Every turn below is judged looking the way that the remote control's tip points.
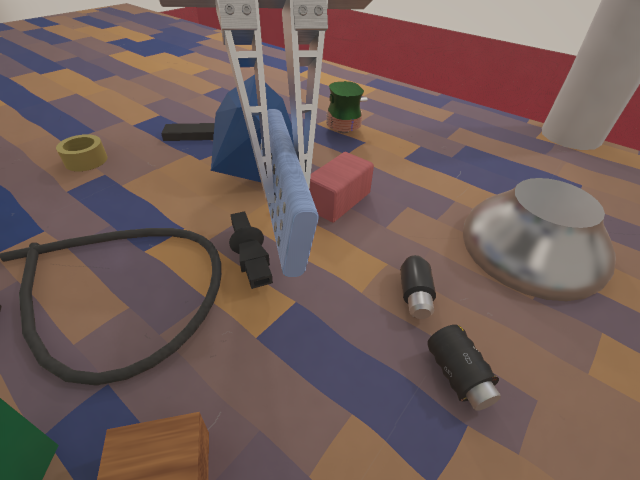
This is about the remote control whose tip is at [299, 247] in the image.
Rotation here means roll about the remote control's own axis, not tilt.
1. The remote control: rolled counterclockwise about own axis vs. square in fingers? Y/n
yes
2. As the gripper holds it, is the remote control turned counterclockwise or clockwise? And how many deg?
8 degrees counterclockwise
